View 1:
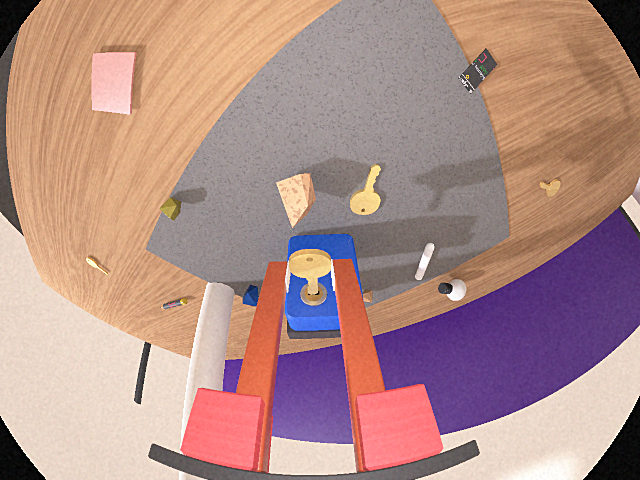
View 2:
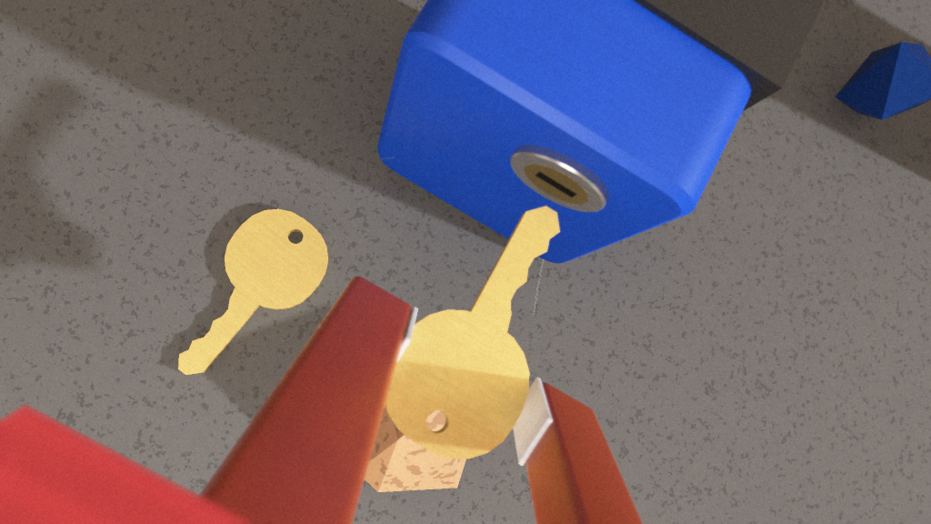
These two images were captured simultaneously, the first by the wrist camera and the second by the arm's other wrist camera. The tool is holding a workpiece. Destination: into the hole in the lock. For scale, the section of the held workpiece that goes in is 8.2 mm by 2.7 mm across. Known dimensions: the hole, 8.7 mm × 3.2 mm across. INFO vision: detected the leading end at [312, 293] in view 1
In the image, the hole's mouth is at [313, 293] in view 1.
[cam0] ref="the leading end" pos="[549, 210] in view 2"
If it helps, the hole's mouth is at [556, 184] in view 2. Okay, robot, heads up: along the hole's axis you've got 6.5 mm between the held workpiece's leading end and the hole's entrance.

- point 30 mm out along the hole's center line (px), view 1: [312, 272]
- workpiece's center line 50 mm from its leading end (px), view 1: [309, 251]
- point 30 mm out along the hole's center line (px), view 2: [484, 315]
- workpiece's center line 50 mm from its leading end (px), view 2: [422, 445]
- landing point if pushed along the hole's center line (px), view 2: [564, 182]
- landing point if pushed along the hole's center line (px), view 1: [312, 296]
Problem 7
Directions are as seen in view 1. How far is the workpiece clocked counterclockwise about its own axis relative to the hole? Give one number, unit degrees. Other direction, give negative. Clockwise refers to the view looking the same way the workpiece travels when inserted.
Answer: 0
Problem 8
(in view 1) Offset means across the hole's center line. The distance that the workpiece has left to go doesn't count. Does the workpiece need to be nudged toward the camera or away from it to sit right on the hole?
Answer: Away from it
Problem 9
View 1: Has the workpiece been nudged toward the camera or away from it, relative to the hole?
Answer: Toward it
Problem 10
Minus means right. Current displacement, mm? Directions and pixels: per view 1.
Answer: 1 mm
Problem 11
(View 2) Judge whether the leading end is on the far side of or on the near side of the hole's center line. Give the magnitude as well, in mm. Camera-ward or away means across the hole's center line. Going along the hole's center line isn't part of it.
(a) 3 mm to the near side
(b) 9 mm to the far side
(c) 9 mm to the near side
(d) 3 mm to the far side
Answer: a
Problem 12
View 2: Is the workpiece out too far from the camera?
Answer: No
